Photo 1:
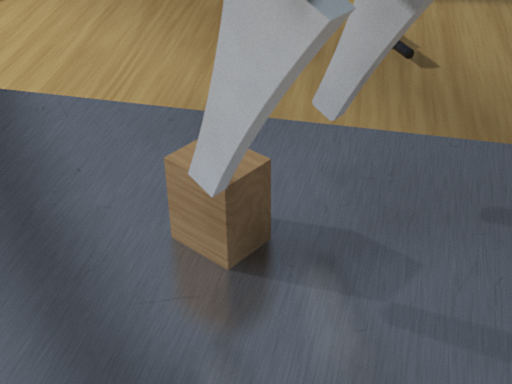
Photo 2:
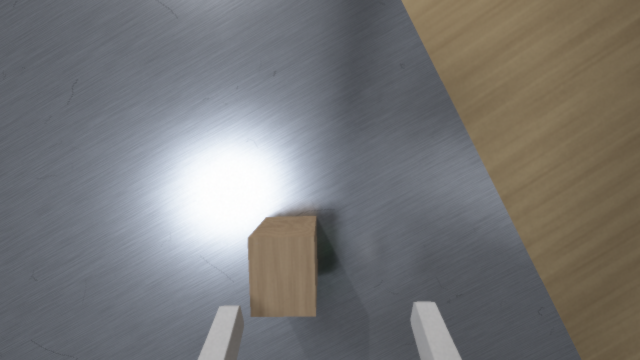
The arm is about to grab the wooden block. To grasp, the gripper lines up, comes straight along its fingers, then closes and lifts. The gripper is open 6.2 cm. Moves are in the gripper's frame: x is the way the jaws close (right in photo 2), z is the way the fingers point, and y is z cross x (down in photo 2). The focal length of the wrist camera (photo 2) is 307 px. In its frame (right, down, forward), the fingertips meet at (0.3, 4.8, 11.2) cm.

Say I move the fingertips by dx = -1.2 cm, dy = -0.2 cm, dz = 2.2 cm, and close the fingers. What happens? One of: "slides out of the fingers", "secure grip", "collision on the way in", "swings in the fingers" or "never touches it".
secure grip

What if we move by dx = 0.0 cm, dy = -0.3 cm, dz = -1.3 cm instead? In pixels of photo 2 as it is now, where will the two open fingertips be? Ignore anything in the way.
(232, 342) and (423, 338)

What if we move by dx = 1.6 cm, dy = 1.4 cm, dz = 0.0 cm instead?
(289, 336) and (450, 333)

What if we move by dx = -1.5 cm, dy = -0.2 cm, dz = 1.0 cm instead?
(208, 288) and (366, 284)

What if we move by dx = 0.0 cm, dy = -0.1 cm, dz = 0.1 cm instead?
(242, 310) and (412, 306)

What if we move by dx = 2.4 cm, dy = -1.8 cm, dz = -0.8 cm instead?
(302, 297) and (502, 293)

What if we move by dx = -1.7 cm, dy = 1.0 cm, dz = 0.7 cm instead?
(207, 315) and (361, 312)
